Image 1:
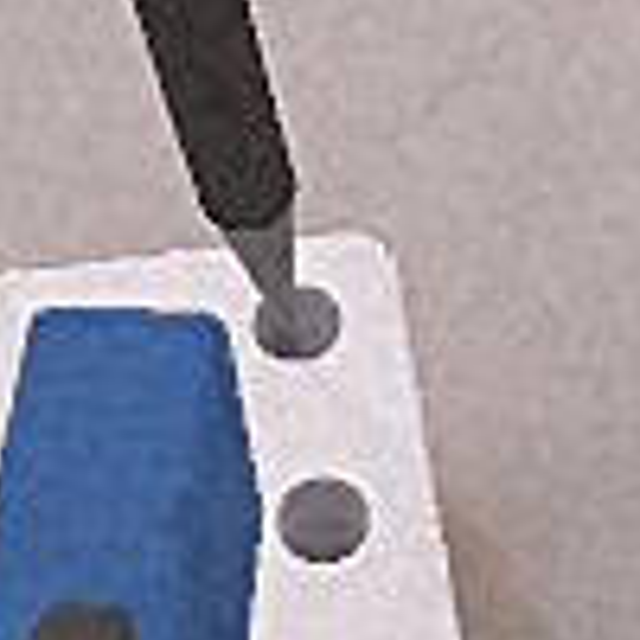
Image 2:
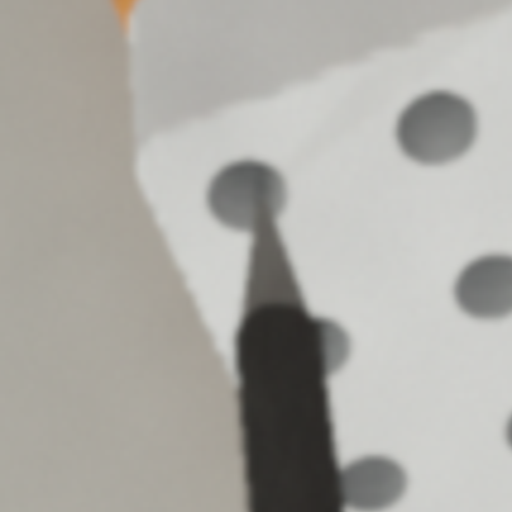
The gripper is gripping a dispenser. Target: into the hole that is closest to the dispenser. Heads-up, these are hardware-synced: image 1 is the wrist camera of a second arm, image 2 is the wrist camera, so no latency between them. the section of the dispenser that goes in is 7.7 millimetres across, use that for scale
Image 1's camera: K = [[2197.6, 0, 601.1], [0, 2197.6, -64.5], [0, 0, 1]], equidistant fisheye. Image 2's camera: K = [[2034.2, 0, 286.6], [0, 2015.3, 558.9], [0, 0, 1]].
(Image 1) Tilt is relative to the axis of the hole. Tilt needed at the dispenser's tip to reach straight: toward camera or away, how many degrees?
Away, 2°

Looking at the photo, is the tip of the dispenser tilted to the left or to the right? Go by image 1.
To the right.

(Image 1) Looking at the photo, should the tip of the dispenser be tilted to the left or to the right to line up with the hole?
To the left.

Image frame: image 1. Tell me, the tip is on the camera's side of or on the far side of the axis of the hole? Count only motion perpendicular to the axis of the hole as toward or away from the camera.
camera's side

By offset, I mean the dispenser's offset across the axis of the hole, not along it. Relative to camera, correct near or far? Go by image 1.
Far
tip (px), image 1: (289, 325)
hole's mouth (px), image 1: (296, 322)
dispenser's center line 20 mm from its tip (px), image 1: (252, 206)
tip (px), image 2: (262, 206)
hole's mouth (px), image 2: (247, 196)
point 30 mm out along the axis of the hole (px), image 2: (268, 353)
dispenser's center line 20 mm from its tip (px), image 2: (275, 323)
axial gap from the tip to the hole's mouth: 1.9 mm
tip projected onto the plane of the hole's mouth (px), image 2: (261, 197)
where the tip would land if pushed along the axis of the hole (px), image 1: (291, 335)

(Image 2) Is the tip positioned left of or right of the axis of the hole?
right

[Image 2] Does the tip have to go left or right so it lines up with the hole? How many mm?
1.5 mm left
